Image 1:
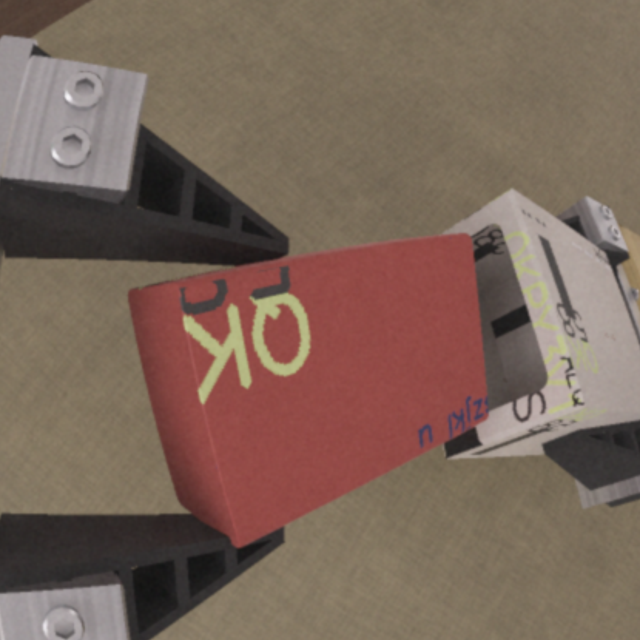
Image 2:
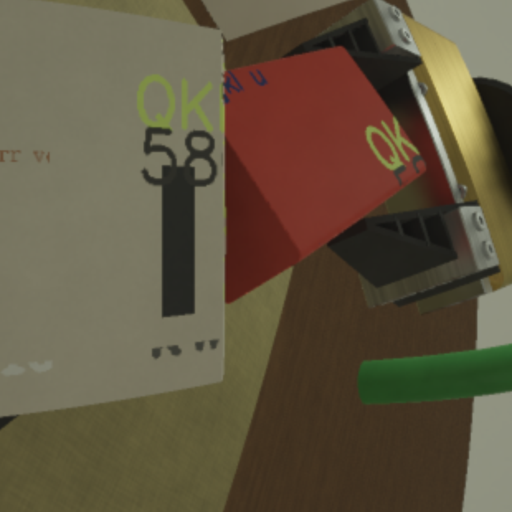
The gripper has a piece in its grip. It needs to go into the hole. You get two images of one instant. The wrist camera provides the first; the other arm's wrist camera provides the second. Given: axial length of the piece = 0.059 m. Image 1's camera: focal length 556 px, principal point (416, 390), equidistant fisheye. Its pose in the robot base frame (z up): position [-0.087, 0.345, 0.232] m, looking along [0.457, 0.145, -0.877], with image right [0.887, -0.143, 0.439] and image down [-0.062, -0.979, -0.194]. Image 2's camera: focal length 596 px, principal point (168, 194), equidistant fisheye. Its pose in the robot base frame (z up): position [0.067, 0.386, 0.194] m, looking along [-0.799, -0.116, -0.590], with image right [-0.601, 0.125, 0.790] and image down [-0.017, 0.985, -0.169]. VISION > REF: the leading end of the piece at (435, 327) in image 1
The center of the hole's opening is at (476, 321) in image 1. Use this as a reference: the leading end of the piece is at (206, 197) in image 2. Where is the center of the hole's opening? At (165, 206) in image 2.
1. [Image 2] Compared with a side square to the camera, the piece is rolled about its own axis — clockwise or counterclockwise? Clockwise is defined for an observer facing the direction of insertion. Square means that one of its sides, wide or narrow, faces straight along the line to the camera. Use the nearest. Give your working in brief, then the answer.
Across its tip, its midline runs from (152, 114) to (261, 284)
Square to the camera, that would run from (163, 104) to (247, 290)
So it's rolled about 12° clockwise
=> Clockwise

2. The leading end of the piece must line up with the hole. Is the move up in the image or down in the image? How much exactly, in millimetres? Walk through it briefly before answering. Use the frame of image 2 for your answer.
Tip at (206, 197), hole at (165, 206)
Gap along the axis ≈ 11.0 mm
Pushed straight in, it lands at (155, 197)
Its miss has a component of 9.7 px up in the image
Scale that way ≈ 5.61 px/mm
Offset = 9.7 / 5.61 = 1.7 mm
=> Down, 1.7 mm

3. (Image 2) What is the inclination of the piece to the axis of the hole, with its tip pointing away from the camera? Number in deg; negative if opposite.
-12

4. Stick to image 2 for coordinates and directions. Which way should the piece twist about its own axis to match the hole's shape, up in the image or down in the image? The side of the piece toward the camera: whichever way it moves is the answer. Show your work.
Across its tip, its midline runs from (152, 114) to (261, 284)
Matched to the hole, that would run from (180, 97) to (229, 292)
So it's rolled about 27° up in the image
=> Down

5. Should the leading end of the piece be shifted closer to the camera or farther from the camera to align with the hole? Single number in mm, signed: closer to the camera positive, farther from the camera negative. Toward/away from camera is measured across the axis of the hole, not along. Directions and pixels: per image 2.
3.5

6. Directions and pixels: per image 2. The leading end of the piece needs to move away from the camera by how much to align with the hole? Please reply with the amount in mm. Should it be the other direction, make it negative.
-3.5

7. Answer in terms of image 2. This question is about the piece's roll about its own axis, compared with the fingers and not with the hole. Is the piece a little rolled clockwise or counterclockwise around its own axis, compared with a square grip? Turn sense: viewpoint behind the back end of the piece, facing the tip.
Clockwise
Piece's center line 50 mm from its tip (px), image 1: (226, 395)
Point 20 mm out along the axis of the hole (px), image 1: (418, 305)
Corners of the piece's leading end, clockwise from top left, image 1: (385, 240), (471, 232), (490, 421), (406, 405)
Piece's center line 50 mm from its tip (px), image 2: (336, 138)
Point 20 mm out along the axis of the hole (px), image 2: (254, 206)
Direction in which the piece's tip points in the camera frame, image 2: [-0.70, 0.30, -0.65]
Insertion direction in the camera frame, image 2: [-0.86, -0.01, -0.51]
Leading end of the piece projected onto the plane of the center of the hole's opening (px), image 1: (466, 334)

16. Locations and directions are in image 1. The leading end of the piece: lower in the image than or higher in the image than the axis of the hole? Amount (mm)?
Lower, 3.5 mm

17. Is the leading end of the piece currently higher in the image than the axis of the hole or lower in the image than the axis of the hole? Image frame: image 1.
Lower

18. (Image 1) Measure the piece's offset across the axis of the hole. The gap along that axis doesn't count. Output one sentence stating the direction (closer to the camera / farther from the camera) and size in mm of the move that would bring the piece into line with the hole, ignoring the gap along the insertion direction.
Move it 1.8 mm closer to the camera.

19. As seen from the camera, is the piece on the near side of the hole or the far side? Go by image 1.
far
